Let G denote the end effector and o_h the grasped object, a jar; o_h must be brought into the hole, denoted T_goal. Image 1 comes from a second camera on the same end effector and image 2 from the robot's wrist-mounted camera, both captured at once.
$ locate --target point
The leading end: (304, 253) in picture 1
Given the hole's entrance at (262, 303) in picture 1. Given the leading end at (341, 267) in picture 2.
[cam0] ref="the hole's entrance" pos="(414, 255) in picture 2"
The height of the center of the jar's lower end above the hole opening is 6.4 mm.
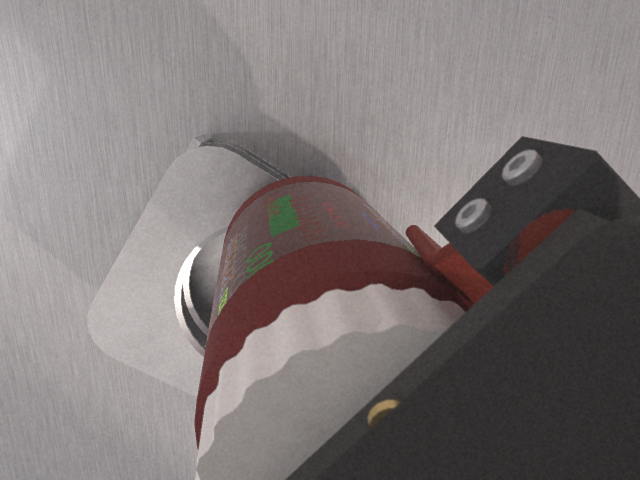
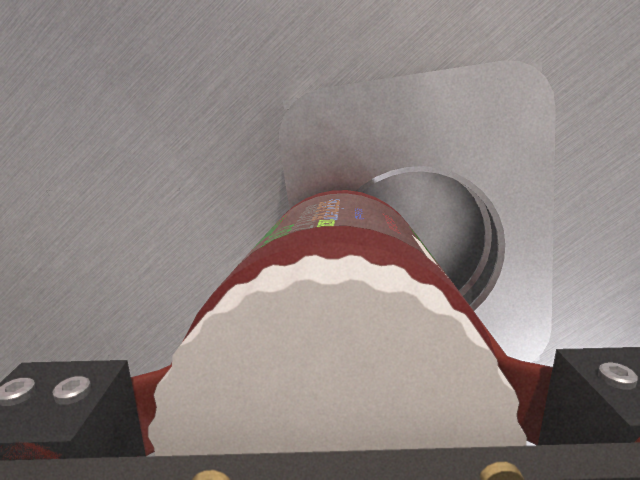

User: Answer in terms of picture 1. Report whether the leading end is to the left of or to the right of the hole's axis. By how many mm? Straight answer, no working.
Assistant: Right, 15.4 mm
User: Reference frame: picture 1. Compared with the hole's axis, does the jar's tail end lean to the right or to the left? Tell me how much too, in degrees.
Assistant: Right, 4 degrees
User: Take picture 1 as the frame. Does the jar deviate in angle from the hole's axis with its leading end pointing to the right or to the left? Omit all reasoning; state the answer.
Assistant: Left
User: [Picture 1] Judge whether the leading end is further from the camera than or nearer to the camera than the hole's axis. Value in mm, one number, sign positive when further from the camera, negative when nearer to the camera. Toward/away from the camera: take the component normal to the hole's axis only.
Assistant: -22.6
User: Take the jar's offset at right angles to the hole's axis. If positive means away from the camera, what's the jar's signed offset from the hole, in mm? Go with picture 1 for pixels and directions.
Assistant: -22.6 mm
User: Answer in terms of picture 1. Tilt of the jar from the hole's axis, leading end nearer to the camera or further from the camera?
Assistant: Nearer
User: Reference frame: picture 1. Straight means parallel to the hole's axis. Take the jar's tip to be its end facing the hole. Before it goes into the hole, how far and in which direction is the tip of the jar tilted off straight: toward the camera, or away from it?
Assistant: 2° toward the camera
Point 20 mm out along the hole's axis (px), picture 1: (260, 329)
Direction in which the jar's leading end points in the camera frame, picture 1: [-0.15, -0.33, 0.93]
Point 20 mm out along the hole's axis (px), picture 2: (424, 275)
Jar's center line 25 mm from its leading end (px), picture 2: (340, 290)
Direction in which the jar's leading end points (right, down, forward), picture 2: [0.06, -0.22, 0.97]
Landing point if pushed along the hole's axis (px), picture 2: (341, 261)
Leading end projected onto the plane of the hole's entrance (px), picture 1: (303, 247)
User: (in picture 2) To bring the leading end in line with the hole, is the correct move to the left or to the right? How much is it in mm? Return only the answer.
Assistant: Right, 26.9 mm
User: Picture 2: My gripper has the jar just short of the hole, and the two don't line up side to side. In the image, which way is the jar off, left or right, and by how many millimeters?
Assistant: Left, 26.9 mm
